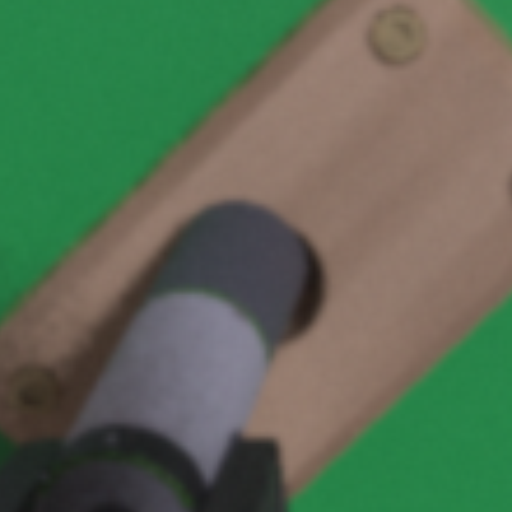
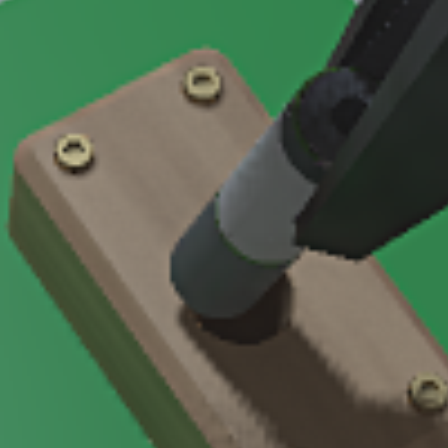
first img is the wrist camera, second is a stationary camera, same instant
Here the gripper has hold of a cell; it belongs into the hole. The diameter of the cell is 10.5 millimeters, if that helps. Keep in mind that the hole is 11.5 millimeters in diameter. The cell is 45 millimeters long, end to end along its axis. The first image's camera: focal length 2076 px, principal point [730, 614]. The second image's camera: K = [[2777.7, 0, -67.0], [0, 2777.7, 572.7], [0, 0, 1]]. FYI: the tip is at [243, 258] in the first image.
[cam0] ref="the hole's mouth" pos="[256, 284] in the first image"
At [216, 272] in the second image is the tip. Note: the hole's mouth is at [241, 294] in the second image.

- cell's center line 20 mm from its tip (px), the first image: [192, 364]
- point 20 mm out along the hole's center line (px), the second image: [266, 204]
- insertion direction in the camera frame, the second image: [-0.02, 0.36, 0.93]
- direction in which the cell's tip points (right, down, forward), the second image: [-0.18, 0.21, 0.96]
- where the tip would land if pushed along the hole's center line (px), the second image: [211, 293]
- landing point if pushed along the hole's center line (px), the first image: [247, 246]

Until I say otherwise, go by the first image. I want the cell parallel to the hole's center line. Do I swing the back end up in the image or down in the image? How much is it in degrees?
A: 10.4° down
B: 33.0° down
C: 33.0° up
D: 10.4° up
D

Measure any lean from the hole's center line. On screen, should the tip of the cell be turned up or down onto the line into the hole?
down

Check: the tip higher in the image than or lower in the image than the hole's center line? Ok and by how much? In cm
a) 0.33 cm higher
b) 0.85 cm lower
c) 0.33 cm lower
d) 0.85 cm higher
a

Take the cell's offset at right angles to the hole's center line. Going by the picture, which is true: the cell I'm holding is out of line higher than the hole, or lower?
higher

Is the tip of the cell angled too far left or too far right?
Too far right

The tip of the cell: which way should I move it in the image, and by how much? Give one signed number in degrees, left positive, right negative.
7.0°
